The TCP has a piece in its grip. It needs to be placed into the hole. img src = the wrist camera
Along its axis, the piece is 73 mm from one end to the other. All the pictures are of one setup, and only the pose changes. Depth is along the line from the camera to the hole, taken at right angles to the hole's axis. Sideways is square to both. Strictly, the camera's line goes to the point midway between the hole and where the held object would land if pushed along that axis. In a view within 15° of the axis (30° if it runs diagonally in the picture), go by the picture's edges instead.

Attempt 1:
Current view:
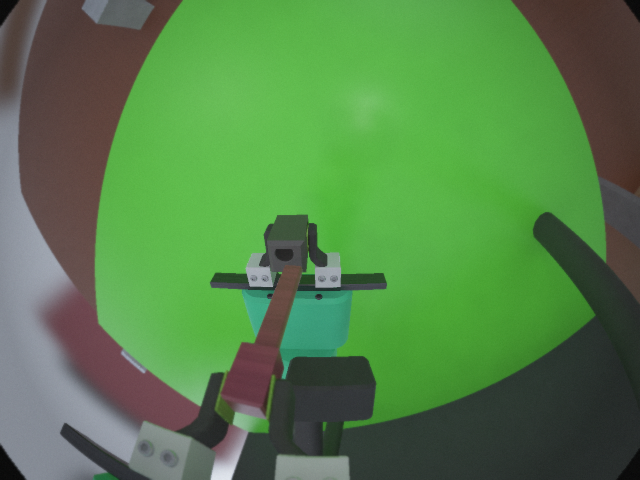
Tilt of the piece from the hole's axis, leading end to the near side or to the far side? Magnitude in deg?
Near side, 2°
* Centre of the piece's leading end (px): (293, 269)
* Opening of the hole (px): (284, 254)

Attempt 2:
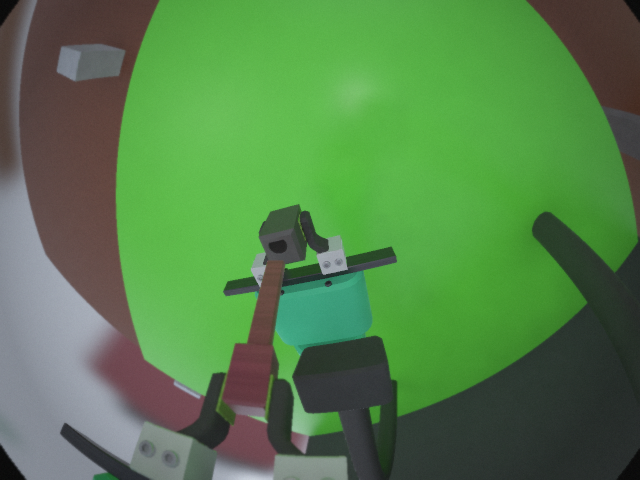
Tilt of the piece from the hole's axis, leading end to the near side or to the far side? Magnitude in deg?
Near side, 2°
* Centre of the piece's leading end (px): (275, 264)
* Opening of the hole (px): (278, 246)

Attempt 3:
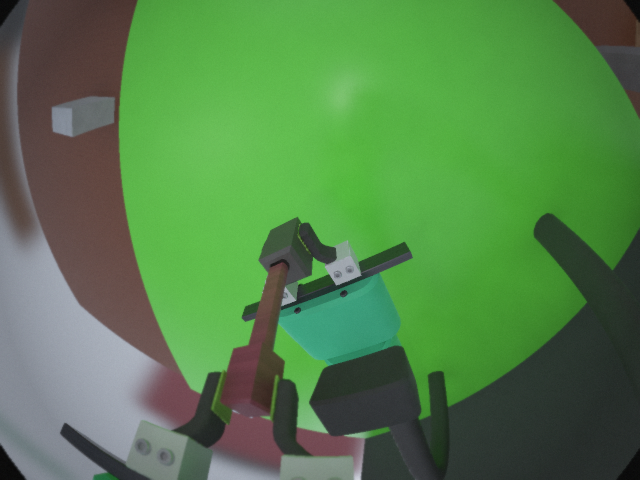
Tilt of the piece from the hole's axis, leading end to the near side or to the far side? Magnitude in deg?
Near side, 1°
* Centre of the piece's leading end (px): (278, 269)
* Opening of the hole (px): (279, 266)

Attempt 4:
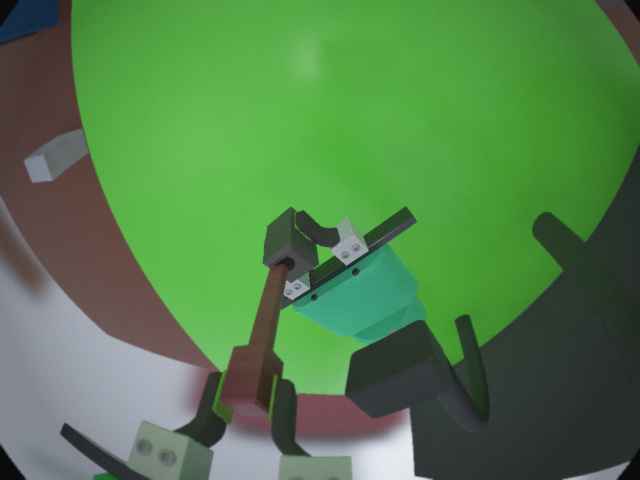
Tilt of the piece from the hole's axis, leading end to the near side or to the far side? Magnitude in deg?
Far side, 7°
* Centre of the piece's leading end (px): (278, 270)
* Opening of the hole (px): (285, 264)

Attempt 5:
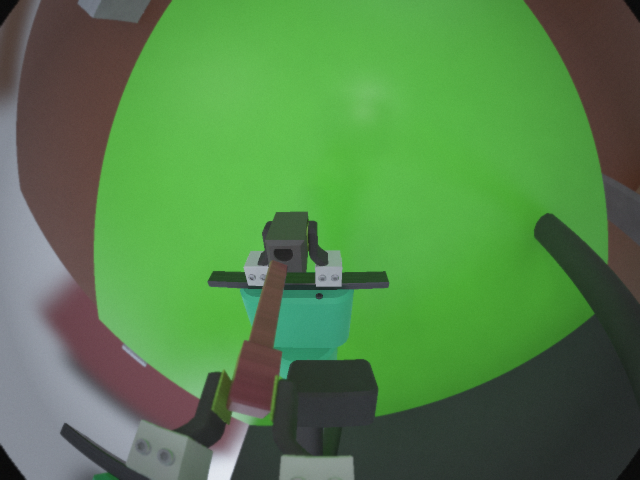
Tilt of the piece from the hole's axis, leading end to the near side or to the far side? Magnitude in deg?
0°
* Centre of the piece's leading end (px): (278, 266)
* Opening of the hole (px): (283, 254)

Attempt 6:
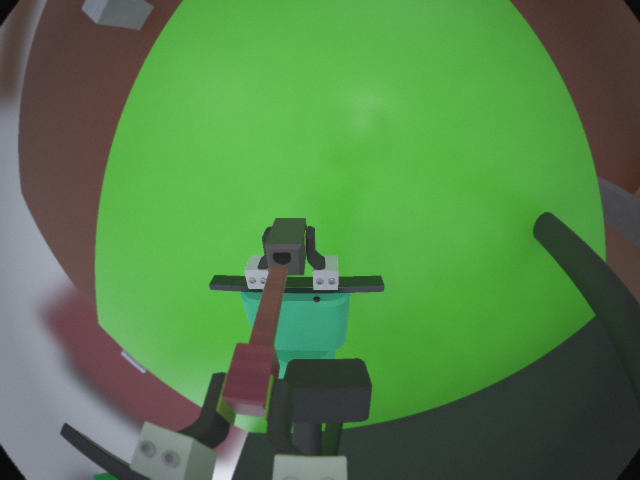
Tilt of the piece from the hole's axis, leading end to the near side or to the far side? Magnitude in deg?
0°
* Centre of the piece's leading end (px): (278, 270)
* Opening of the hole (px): (282, 257)

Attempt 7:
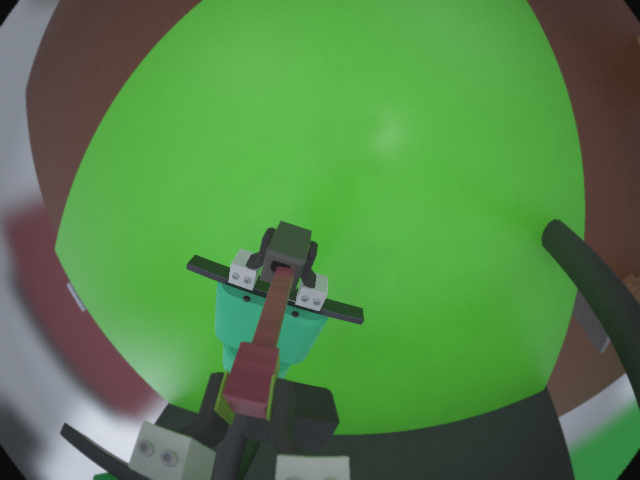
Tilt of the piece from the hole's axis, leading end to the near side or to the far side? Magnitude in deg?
0°
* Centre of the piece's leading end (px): (285, 271)
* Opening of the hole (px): (280, 268)

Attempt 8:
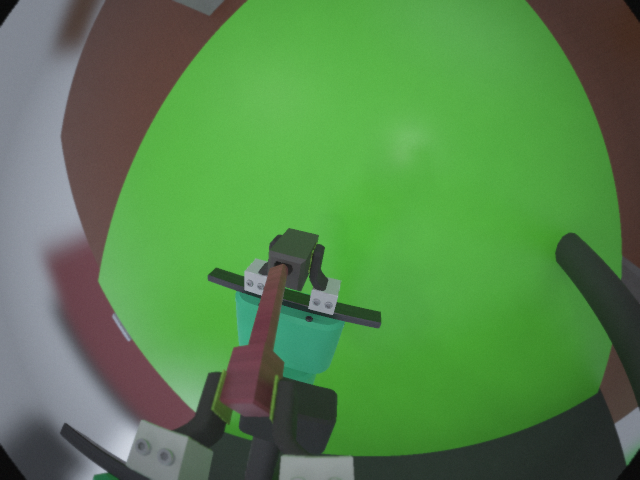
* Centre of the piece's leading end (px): (278, 270)
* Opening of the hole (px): (283, 268)
